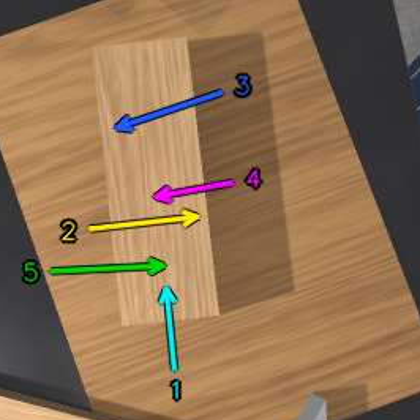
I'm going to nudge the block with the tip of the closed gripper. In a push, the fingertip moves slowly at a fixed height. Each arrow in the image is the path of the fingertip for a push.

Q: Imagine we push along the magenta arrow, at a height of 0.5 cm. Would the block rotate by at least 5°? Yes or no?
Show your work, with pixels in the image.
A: The push goes from (231, 182) to (156, 196).
In the image, it goes mostly left.
The center of mass is at (156, 190). Projected to the push's height, it's at (156, 198).
The push's line passes through the center of mass.
Pushing left, through the center of mass, slides it with almost no turn.
Answer: No
